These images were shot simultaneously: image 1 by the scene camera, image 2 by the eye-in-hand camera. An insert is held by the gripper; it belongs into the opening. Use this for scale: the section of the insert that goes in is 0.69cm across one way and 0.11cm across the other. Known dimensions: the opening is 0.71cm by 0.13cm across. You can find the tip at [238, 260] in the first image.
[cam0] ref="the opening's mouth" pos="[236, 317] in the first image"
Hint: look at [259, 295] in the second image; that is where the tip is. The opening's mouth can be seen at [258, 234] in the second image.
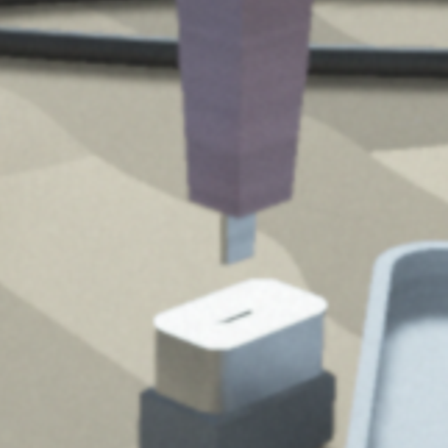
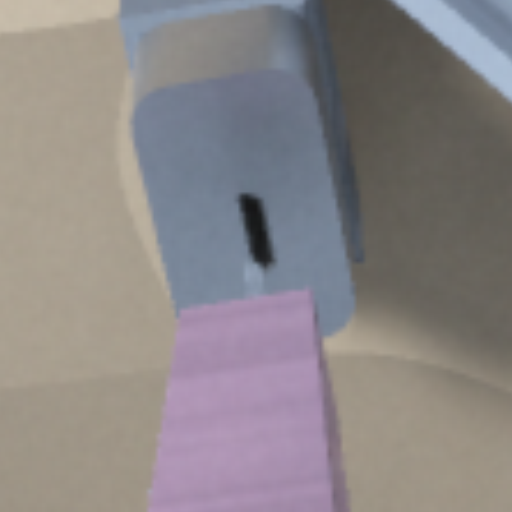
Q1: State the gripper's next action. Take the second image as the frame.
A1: It's lined up and straight, so guide it straight in.
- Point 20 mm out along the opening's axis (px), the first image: [240, 185]
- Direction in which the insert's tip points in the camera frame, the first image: [-0.01, 0.94, 0.34]
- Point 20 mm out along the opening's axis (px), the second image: [259, 380]
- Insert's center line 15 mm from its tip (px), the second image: [259, 409]
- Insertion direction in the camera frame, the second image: [-0.01, -0.67, 0.74]
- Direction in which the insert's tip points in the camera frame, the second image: [0.00, -0.67, 0.74]
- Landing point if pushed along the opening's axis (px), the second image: [259, 233]
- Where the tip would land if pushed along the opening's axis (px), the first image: [236, 317]
